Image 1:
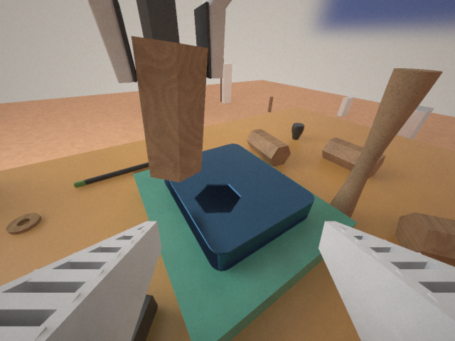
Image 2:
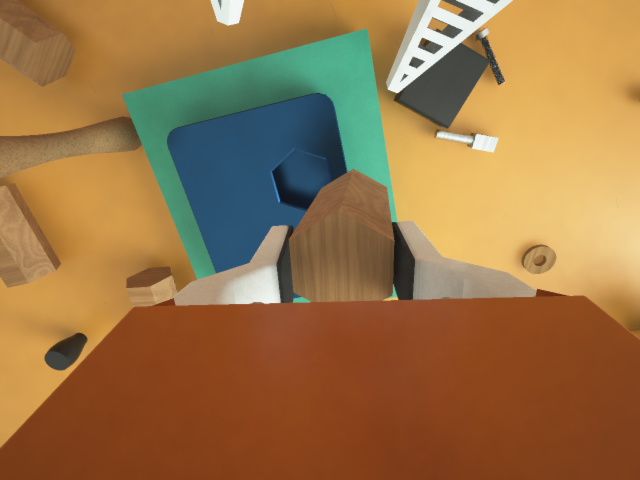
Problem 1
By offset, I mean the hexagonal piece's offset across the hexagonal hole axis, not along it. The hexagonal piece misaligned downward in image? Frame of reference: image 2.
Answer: Yes

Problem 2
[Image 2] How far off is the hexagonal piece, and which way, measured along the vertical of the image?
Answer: 4.7 mm toward the bottom

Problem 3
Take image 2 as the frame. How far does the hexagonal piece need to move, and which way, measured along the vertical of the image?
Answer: 4.7 mm toward the top

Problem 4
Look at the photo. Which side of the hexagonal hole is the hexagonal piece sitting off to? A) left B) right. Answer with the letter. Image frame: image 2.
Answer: B

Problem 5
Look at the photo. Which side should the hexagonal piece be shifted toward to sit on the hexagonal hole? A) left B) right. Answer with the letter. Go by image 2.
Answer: A

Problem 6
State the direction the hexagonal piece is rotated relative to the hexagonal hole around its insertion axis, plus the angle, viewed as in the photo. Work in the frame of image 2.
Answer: clockwise, 10°

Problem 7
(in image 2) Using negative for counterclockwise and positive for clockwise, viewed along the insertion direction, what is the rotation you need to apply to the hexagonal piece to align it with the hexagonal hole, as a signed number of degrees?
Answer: -10°

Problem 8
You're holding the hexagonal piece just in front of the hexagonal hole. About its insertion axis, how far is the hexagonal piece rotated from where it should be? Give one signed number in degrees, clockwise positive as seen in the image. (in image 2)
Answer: +10°

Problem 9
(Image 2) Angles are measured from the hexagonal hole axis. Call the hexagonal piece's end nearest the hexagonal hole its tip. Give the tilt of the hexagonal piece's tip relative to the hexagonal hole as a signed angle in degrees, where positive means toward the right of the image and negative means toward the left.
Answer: +6°
